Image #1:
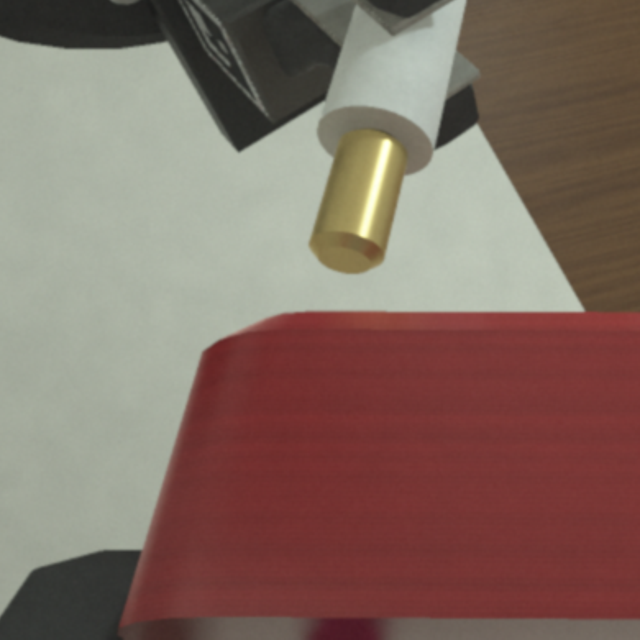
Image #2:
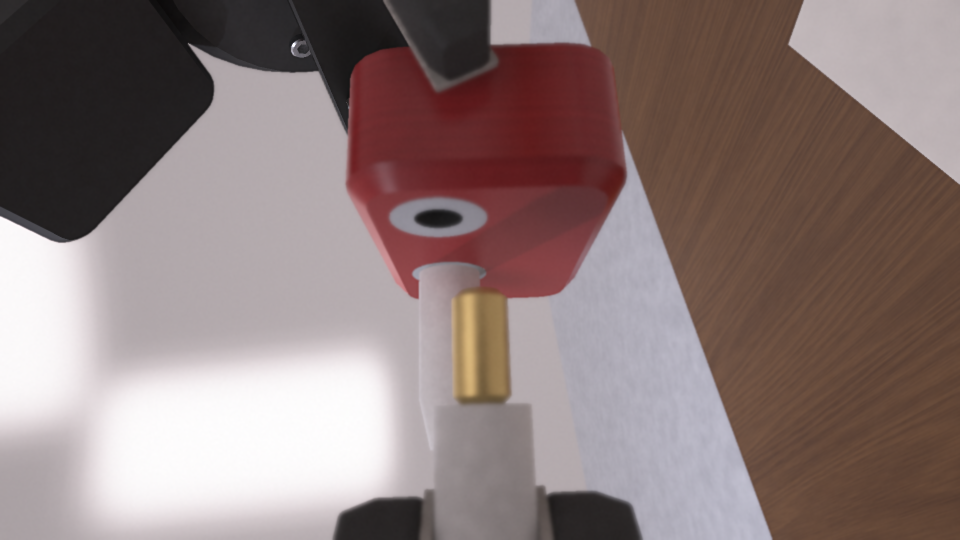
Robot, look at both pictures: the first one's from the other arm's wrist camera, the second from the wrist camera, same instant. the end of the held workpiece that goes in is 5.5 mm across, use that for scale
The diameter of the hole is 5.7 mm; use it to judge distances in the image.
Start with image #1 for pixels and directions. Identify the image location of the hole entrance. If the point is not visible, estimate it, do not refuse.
(390, 369)
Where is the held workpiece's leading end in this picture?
(344, 260)
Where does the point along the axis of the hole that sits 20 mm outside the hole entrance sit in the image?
(432, 123)
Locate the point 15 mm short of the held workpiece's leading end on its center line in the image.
(385, 105)
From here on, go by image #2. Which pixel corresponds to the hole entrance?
(438, 218)
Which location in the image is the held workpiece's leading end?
(479, 291)
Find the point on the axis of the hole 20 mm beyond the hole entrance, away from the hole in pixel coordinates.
(440, 395)
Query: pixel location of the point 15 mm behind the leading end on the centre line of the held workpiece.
(483, 450)
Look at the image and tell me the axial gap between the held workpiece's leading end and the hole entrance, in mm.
10.6
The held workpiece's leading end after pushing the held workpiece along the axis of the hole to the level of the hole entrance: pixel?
(476, 194)
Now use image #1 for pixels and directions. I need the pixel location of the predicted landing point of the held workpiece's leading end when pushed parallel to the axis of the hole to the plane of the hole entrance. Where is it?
(314, 397)
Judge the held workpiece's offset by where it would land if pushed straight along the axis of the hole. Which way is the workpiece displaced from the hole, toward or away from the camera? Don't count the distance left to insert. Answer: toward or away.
away
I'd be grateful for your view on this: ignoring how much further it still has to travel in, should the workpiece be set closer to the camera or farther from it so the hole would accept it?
closer
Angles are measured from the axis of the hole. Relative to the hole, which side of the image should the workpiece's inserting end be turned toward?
Right
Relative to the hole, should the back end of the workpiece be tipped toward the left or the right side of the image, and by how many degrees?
Toward the left side, 2 degrees
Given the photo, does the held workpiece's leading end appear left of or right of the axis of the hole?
Left
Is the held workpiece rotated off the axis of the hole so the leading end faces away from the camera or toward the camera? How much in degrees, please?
1° away
